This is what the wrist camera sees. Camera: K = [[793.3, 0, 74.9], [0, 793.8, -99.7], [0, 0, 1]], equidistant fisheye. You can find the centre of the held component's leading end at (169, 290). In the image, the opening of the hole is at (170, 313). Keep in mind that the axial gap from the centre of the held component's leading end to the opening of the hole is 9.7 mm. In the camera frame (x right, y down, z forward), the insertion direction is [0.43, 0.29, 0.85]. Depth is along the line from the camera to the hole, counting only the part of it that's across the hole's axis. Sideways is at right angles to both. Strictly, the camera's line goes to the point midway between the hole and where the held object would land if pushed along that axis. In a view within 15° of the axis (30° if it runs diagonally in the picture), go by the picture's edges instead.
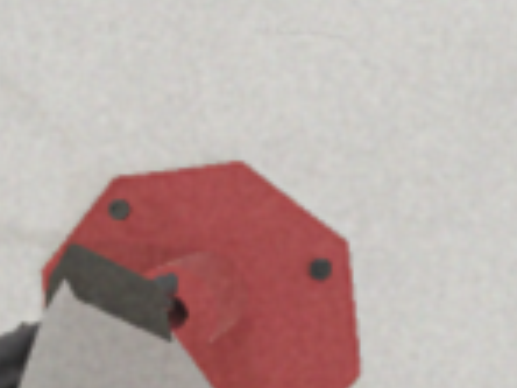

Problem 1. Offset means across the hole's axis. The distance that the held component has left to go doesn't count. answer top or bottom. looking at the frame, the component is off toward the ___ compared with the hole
top
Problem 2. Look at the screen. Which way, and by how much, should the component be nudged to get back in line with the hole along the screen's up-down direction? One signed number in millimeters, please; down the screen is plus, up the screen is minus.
+4.0 mm
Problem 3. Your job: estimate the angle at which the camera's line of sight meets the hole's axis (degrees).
22 deg
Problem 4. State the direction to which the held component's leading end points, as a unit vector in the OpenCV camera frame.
[0.43, 0.29, 0.85]
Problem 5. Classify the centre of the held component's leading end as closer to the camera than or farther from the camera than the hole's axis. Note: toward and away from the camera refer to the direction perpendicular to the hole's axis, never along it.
Closer
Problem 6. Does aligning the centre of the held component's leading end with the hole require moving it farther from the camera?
Yes
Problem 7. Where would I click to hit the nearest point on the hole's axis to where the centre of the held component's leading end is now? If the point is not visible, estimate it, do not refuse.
(153, 322)
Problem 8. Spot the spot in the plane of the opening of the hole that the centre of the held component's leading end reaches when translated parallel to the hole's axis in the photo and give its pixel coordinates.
(186, 282)
